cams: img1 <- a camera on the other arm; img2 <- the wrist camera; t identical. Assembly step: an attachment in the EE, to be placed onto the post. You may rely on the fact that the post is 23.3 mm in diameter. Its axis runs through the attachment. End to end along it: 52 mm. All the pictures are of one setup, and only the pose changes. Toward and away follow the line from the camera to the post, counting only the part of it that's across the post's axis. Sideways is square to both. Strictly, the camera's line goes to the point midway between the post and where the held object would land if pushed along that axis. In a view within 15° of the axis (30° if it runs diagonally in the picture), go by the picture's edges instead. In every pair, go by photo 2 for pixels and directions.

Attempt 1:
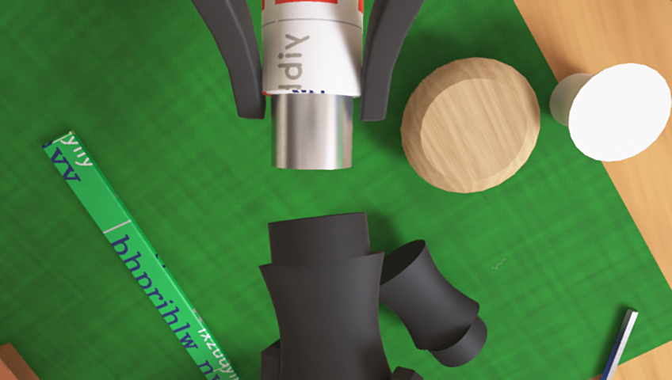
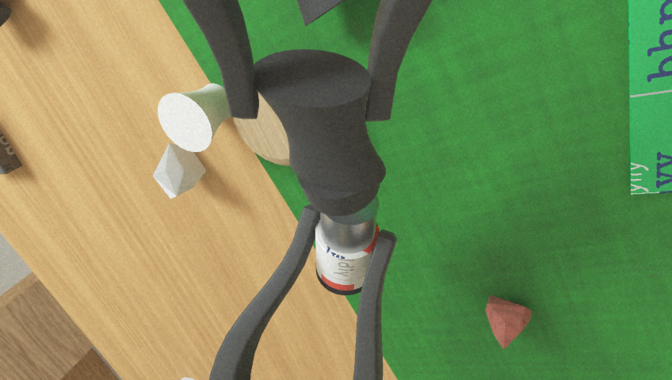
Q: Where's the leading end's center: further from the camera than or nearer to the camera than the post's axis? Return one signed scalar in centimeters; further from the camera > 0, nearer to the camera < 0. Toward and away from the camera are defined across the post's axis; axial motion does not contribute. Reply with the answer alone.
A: -0.3
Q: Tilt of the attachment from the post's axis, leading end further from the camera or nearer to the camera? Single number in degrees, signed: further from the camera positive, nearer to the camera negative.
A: 9

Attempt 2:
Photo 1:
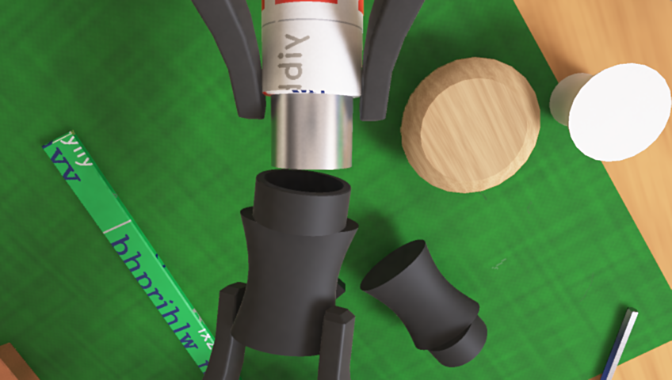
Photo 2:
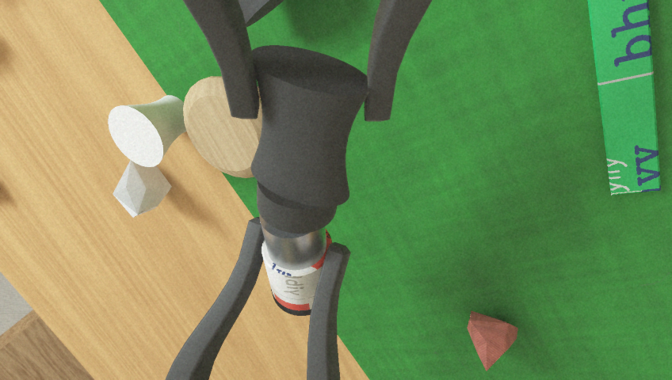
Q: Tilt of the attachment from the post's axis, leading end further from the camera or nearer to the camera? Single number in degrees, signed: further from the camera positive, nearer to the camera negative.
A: -2

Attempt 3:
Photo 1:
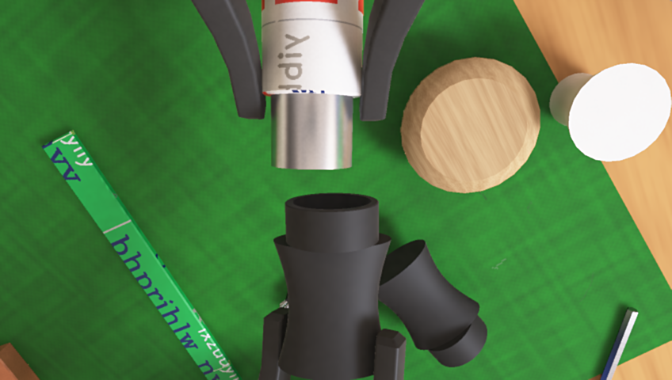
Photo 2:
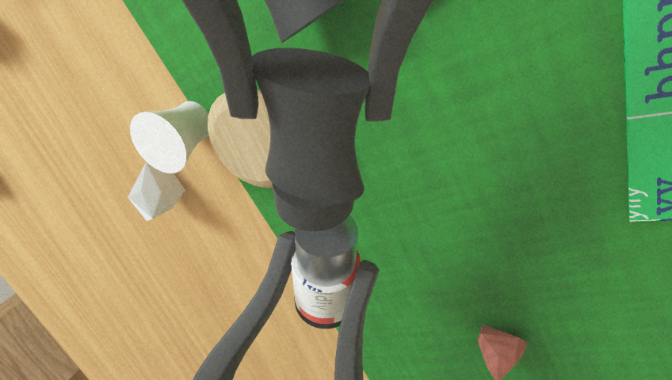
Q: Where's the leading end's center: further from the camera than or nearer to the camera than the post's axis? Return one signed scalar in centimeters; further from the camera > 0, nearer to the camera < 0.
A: 0.5
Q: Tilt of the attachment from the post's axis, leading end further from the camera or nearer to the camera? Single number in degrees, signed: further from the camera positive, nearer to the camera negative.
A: -2

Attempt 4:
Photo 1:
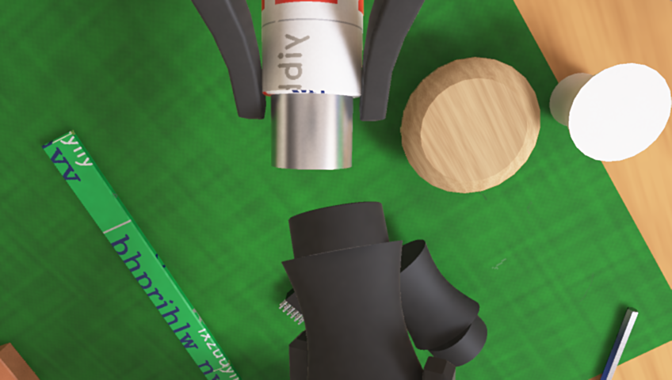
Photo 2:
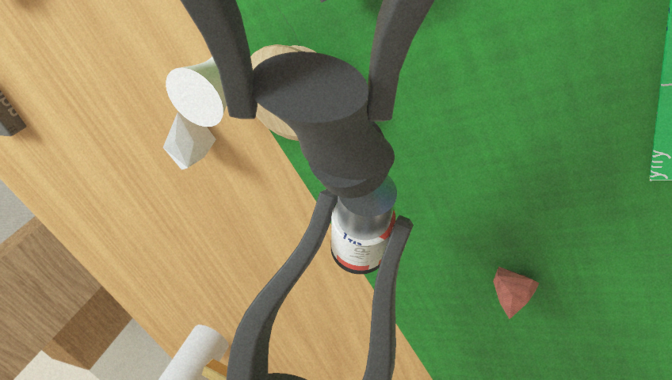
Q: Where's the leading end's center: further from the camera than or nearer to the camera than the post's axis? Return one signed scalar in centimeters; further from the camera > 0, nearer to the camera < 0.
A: 0.3
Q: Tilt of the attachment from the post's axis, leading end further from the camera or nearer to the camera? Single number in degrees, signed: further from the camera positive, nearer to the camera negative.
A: 15

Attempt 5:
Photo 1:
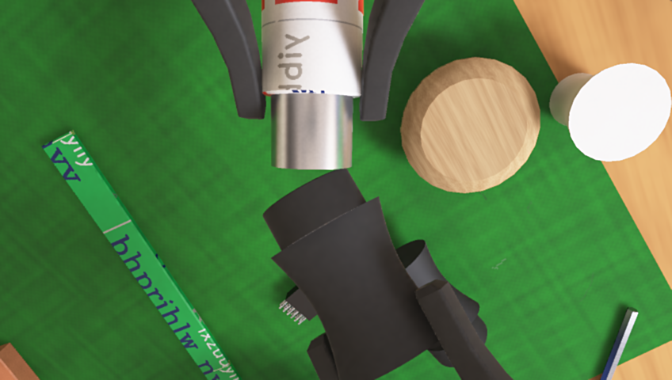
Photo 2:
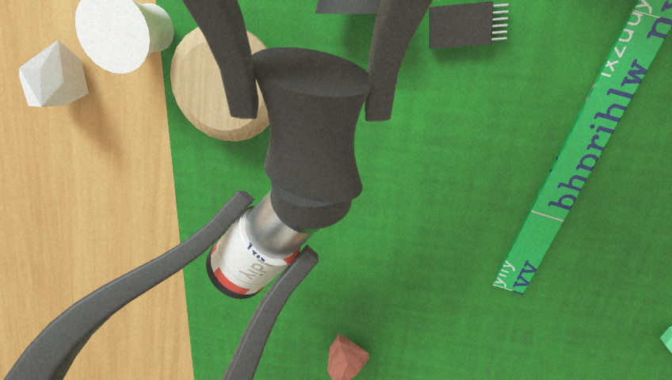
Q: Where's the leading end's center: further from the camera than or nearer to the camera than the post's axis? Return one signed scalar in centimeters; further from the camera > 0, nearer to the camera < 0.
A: 0.0
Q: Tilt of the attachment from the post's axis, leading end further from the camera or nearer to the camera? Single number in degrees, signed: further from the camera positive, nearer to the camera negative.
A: 19
